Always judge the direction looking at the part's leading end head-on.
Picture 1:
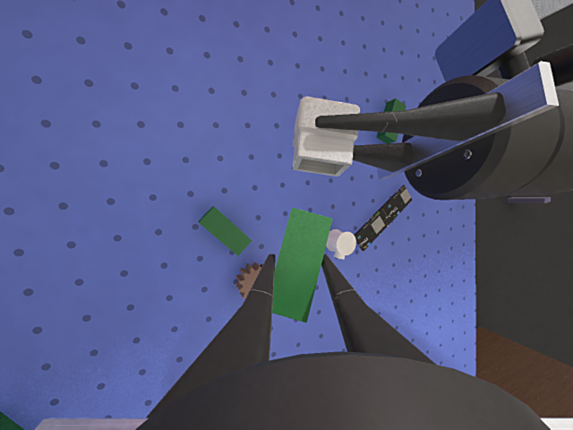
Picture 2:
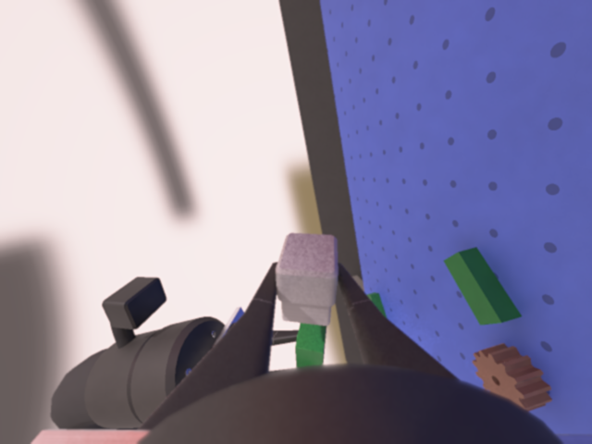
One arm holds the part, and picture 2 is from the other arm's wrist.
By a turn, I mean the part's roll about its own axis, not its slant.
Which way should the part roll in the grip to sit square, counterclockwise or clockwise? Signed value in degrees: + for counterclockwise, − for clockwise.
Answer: 0
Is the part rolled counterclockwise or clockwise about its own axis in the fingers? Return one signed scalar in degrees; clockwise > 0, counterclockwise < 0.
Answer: 0
